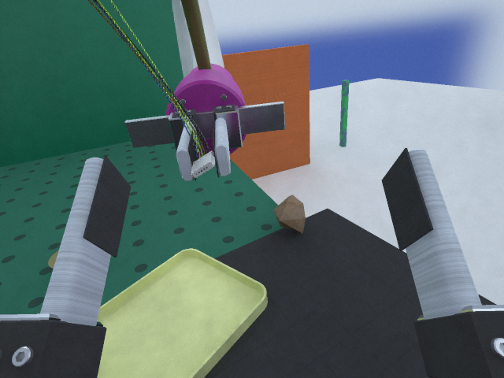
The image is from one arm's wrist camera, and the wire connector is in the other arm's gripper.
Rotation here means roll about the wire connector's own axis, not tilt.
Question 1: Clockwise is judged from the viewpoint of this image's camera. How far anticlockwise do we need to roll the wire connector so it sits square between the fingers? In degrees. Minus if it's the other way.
-27
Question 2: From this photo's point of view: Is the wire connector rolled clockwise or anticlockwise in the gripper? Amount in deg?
27° anticlockwise
